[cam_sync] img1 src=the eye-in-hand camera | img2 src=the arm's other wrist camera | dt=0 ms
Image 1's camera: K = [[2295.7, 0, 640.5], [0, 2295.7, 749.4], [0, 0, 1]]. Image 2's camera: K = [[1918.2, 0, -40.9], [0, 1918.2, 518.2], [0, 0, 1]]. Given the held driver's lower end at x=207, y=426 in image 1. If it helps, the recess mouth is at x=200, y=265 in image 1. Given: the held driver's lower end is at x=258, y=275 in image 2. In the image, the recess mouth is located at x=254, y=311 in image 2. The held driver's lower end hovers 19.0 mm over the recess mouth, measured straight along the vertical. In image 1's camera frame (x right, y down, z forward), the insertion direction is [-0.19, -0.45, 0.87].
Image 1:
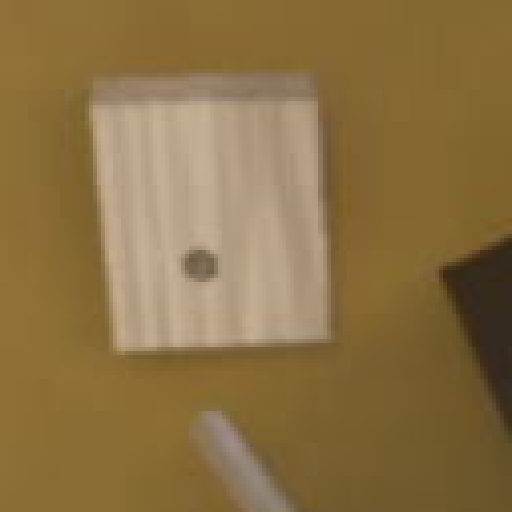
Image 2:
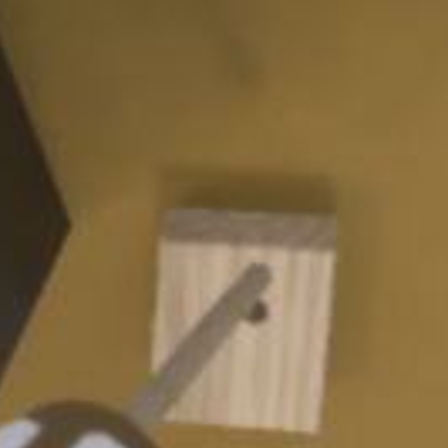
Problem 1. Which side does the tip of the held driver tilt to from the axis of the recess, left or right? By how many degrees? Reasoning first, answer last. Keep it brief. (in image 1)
Tip at x=207, y=426
20 mm back along its center line: x=254, y=490
If it were straight, that would be at x=213, y=493
The difference has a component of 41.0 px right
At about 10.59 px/mm, that's 41.0 / 10.59 = 3.9 mm
Its rear end leans asin(3.9 / 20) = 11° that way, so its tip points left
=> 11° left
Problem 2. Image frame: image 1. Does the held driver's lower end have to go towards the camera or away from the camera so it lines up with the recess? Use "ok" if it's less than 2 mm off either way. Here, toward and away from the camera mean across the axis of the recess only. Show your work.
Image 1: tip at x=207, y=426, recess at x=200, y=265
Image 2: tip at x=258, y=275, recess at x=254, y=311
Let g be the gap along the axis, d the offset away from image 1's camera, and s the offset to the right in image 1
s ≈ -0.7 mm
In image 1 it looks 16.2 mm out along the axis: 0.26 g + 0.97 d = 16.2
In image 2 it looks -4.5 mm out along the axis: 0.34 g - 0.94 d + 0.07 s = -4.5
Solving: g = 19.0 mm, d = 11.6 mm
=> Towards
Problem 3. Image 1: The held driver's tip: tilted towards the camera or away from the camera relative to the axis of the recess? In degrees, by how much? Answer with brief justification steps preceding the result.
Tip at x=207, y=426
20 mm back along its center line: x=254, y=490
If it were straight, that would be at x=213, y=493
The difference has a component of 1.0 px away from the camera
At about 9.88 px/mm, that's 1.0 / 9.88 = 0.1 mm
Its rear end leans asin(0.1 / 20) = 0° that way
=> 0°
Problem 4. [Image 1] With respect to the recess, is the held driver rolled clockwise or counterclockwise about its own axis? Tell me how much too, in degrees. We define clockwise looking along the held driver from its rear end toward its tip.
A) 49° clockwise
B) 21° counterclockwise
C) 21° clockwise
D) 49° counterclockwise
B
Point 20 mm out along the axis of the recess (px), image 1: x=205, y=317
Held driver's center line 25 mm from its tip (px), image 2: x=203, y=341
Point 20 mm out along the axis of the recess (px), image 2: x=245, y=365
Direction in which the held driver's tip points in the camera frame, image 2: [0.38, -0.41, 0.83]
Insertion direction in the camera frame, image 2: [0.19, -0.44, 0.88]
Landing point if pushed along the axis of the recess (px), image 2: x=266, y=229
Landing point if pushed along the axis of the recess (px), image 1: x=203, y=370
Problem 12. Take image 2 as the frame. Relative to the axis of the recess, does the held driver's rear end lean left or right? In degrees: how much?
11° left
